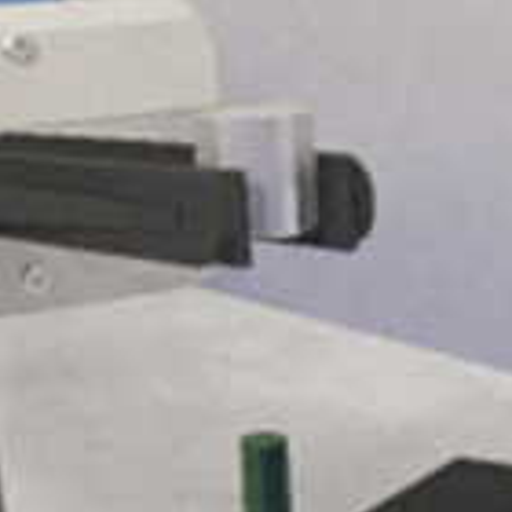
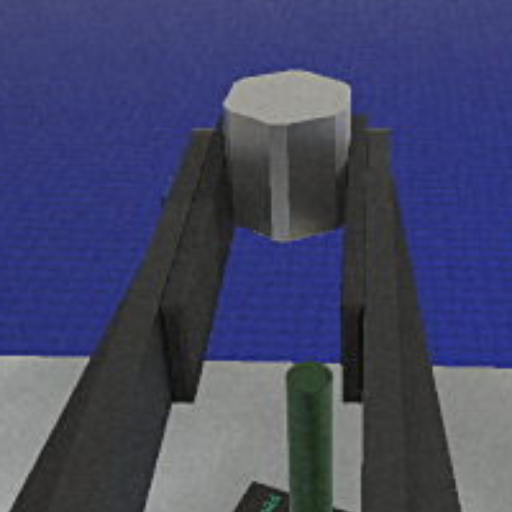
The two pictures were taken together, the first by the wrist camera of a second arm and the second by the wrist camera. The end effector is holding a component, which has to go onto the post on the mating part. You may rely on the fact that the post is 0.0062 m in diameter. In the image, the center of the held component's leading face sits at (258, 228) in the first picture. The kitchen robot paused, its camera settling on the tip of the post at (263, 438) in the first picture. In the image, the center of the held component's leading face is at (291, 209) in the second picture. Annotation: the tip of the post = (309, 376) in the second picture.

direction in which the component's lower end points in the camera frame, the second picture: [-0.02, 0.91, 0.42]
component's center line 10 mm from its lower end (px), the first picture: (255, 149)
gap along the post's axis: 26 mm
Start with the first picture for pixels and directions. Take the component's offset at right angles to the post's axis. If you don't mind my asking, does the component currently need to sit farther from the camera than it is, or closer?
closer
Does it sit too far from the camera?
Yes.
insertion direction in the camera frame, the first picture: [0.06, 0.99, 0.13]
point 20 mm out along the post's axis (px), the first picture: (256, 281)
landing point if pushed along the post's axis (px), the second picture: (295, 383)
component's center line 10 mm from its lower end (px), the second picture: (289, 133)
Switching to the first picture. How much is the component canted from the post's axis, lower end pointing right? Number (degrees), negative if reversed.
0
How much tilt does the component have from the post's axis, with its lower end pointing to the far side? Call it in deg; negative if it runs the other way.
0
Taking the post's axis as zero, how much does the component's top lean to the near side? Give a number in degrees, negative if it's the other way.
0
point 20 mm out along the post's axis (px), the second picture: (306, 248)
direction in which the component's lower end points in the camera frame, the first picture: [0.06, 0.99, 0.13]
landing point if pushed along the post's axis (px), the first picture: (268, 434)
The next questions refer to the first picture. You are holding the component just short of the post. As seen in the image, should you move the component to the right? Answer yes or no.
No
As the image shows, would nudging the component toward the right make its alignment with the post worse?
Yes
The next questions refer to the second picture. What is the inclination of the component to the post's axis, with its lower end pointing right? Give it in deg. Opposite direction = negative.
0
